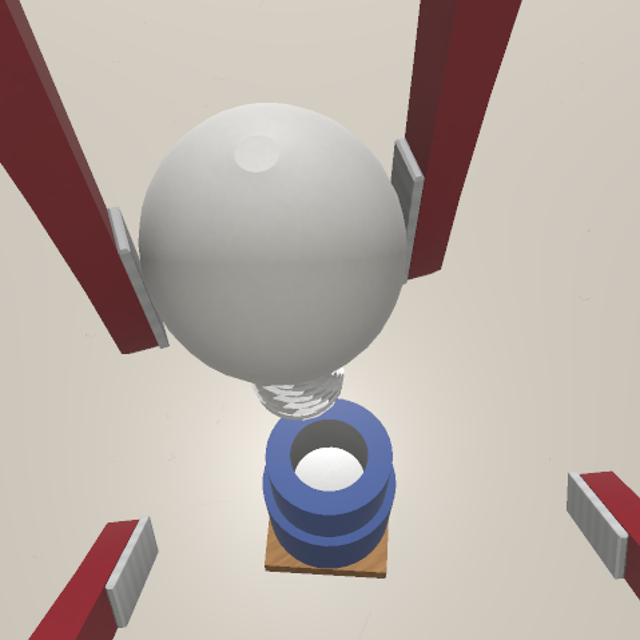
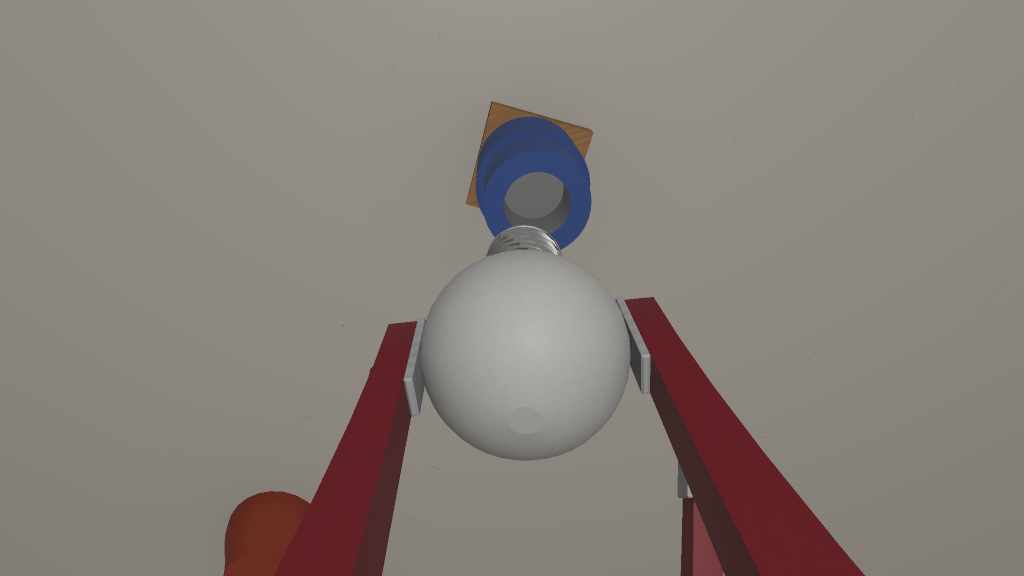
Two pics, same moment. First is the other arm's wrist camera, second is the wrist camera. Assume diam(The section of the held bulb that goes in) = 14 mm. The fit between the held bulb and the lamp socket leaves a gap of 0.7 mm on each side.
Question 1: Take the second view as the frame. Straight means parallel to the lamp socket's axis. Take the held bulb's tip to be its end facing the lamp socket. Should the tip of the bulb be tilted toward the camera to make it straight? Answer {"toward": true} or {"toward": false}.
{"toward": false}
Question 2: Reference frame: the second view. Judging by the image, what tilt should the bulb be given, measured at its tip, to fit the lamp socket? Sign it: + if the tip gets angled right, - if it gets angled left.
-3°
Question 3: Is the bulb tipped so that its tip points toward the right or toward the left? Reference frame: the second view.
Its tip points toward the right.
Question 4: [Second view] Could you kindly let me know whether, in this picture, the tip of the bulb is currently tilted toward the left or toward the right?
The tip is tilted toward the right.
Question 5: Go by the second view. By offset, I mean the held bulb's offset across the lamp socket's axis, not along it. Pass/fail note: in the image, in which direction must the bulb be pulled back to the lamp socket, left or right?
Right
